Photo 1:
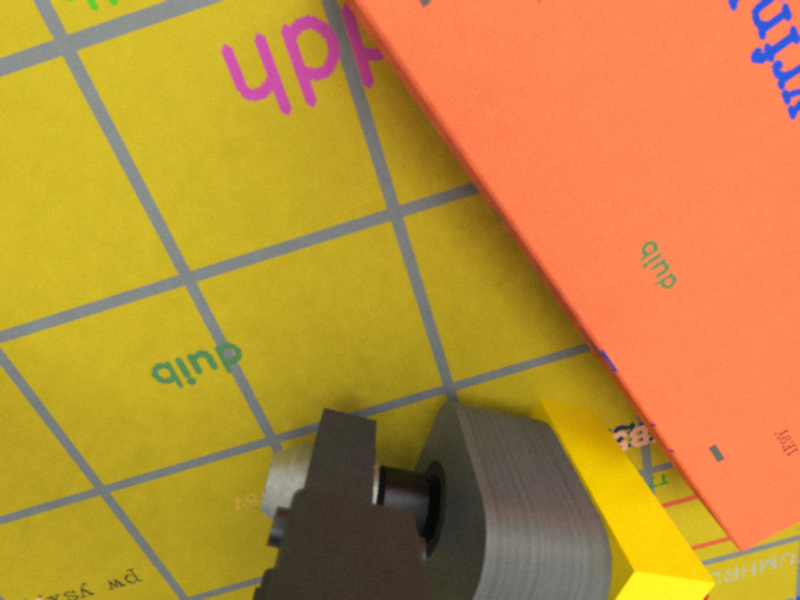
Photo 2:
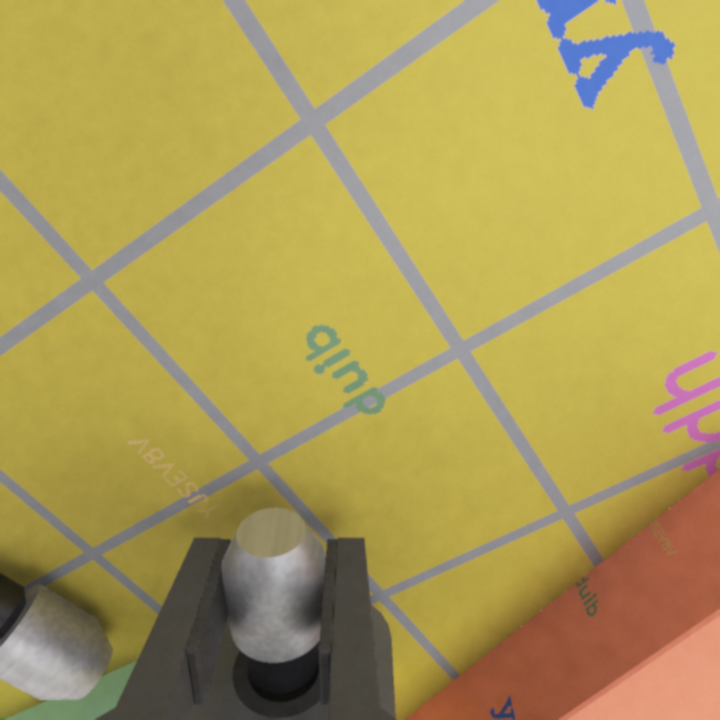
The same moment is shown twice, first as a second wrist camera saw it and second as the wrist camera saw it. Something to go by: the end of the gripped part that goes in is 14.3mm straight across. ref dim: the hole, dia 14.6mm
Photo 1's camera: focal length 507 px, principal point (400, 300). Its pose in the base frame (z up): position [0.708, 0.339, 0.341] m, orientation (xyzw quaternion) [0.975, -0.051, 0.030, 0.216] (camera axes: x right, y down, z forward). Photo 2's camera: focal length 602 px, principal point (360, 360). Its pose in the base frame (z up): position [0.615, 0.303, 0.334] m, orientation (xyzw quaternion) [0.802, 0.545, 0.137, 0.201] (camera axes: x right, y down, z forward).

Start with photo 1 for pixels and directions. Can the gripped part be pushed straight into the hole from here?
Yes. It's lined up and straight, so slide it straight in.

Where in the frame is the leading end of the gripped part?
(427, 506)

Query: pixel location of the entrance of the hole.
(430, 507)

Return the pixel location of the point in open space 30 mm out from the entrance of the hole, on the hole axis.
(298, 486)

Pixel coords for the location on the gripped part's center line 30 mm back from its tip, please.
(295, 485)

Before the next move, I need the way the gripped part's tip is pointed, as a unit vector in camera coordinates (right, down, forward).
[0.96, 0.23, 0.19]

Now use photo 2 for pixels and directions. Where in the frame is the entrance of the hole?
(284, 667)

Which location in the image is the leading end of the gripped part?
(283, 665)

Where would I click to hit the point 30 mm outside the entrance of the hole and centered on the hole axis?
(274, 559)

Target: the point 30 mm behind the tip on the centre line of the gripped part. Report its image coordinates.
(273, 557)

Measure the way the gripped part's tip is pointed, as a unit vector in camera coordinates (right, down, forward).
[0.00, 0.88, 0.47]

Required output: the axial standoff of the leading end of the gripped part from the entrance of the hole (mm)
0.7 mm

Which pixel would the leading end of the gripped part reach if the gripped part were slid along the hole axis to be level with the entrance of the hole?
(284, 667)

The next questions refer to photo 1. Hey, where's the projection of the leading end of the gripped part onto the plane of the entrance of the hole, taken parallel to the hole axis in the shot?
(430, 507)

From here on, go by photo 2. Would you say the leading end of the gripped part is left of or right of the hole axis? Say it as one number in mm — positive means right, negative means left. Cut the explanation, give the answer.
0.0
